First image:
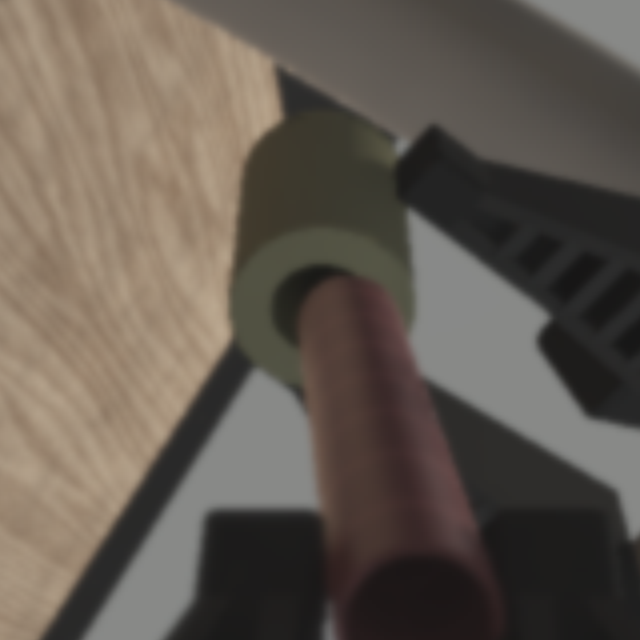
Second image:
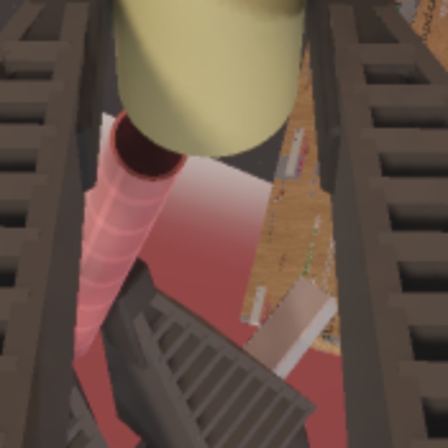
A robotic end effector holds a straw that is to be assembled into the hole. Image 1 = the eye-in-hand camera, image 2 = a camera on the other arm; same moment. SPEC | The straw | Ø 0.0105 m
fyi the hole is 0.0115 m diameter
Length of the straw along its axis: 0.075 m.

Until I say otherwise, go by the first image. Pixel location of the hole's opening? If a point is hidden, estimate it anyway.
(321, 309)
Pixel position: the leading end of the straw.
(349, 325)
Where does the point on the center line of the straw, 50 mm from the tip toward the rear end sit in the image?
(387, 490)
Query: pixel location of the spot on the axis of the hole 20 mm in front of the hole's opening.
(320, 405)
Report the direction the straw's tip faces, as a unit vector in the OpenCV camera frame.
[-0.09, -0.17, 0.98]
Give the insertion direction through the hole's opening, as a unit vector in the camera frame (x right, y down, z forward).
[-0.04, -0.42, 0.91]
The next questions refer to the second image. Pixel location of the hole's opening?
(207, 78)
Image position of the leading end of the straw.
(150, 140)
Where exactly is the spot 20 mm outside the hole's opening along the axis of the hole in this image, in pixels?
(207, 174)
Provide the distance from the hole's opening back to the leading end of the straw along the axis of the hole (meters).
0.0163 m
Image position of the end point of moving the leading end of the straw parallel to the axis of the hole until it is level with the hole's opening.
(146, 61)
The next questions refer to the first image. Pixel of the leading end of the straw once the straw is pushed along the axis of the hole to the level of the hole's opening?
(348, 252)
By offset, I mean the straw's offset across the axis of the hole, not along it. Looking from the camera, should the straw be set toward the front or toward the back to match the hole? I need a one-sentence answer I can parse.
It should be set toward the back.
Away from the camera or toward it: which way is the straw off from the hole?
toward
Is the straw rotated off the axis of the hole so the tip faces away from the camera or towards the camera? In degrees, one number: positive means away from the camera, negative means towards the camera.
15
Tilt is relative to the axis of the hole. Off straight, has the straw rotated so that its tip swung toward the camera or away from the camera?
Away from the camera
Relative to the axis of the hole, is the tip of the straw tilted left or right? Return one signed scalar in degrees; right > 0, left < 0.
-3
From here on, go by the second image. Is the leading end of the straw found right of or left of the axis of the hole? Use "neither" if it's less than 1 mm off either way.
left
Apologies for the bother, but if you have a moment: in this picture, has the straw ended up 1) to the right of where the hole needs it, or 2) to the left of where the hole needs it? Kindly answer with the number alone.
2
